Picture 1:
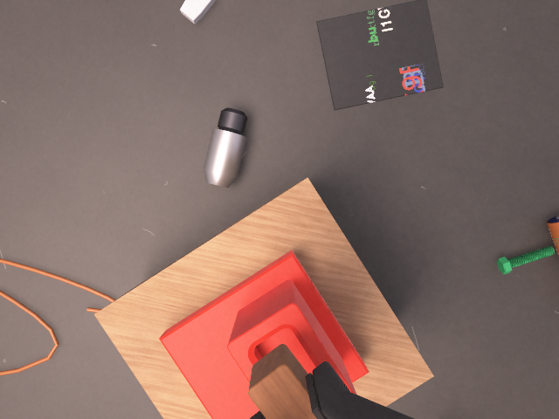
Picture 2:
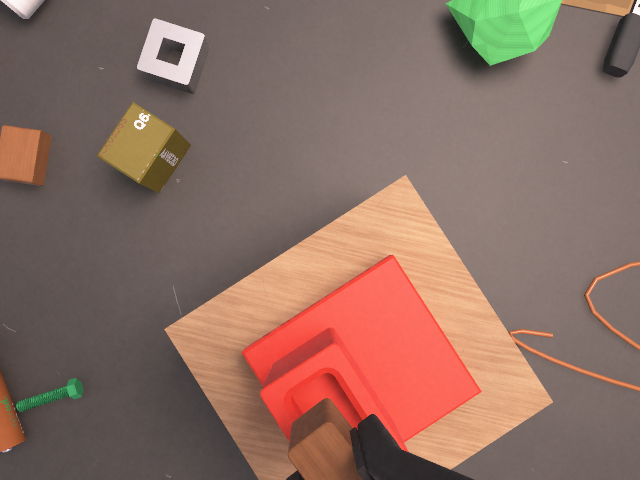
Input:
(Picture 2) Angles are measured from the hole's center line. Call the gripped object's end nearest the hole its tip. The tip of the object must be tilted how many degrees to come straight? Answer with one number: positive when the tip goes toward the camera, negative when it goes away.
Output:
-2°
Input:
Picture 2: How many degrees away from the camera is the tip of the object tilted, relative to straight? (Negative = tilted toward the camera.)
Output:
-2°
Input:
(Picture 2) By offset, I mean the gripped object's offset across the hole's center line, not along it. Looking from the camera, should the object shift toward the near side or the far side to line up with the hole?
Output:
Near side
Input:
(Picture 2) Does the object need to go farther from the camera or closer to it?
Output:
Closer to the camera, by 2 mm.
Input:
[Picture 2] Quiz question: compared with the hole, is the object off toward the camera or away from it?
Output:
Away from it
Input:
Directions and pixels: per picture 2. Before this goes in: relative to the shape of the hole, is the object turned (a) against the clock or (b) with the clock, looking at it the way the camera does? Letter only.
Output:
a
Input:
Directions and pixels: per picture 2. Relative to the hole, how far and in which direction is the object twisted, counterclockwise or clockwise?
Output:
It's twisted 5° counterclockwise.
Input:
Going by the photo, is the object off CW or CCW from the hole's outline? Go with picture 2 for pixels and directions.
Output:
It's off 5° CCW.
